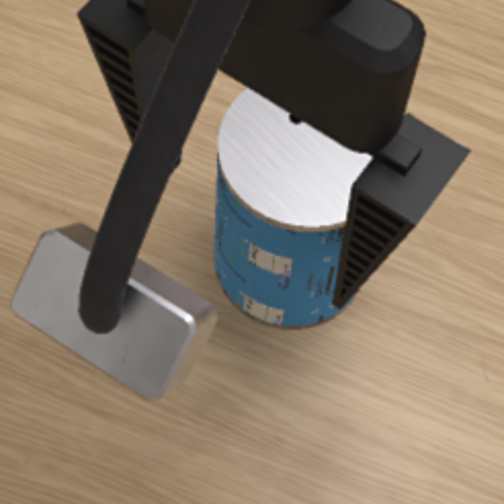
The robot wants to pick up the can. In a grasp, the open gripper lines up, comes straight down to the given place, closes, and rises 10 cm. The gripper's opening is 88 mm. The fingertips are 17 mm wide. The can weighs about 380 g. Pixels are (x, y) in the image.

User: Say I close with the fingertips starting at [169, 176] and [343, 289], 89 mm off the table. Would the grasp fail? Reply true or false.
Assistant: true
